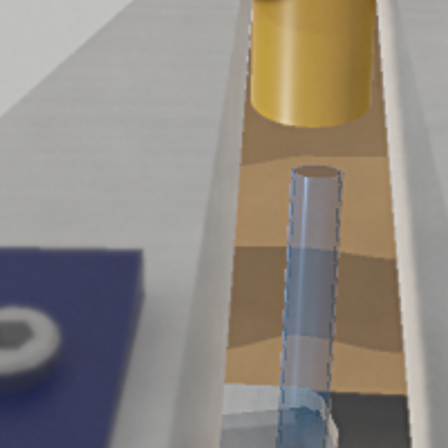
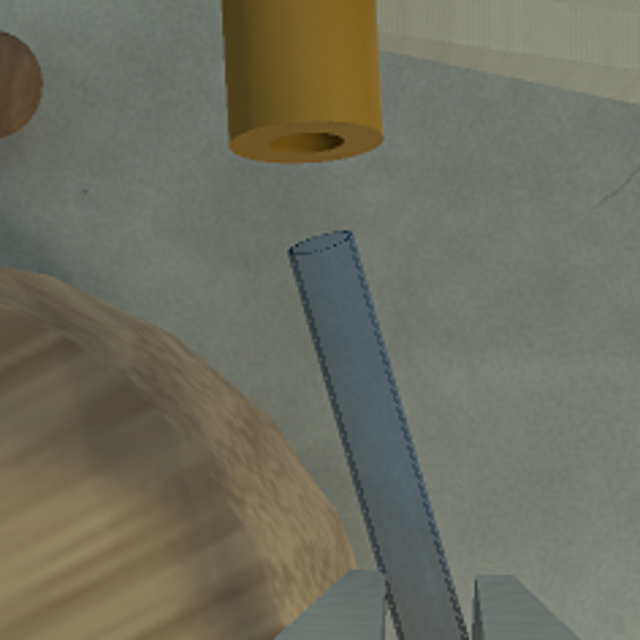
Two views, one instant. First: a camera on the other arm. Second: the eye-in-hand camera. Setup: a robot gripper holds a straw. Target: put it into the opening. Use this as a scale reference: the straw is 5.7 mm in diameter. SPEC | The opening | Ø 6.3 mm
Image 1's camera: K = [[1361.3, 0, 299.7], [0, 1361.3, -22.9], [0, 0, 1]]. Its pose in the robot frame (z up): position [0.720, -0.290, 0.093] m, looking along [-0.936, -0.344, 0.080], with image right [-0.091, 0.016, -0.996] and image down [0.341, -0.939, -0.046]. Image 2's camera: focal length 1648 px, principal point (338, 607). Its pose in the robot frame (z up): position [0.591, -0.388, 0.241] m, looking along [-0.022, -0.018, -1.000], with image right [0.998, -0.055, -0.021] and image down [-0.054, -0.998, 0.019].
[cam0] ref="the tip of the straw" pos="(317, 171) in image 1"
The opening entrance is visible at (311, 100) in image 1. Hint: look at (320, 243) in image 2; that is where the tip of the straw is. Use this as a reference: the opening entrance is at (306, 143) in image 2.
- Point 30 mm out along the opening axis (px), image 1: (304, 337)
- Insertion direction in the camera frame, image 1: [0.02, -0.94, -0.34]
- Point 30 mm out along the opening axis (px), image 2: (326, 503)
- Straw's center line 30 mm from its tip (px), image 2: (418, 587)
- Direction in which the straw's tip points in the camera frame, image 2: [-0.27, -0.96, 0.00]
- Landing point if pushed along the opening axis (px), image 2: (315, 145)
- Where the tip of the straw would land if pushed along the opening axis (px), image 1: (319, 103)
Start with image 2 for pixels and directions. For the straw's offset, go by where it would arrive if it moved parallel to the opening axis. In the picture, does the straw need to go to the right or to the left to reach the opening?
It needs to go to the left.
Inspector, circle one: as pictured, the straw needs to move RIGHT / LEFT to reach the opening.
Left
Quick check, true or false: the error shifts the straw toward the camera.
False
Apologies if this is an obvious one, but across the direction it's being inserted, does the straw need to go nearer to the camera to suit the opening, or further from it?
nearer
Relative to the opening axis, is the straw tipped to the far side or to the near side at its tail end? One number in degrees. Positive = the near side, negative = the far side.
1.0
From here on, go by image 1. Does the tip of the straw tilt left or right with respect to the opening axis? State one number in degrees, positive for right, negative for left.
1.5
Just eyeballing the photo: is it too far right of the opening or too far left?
It's too far right.
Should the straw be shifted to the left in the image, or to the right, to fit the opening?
It should be shifted to the left.
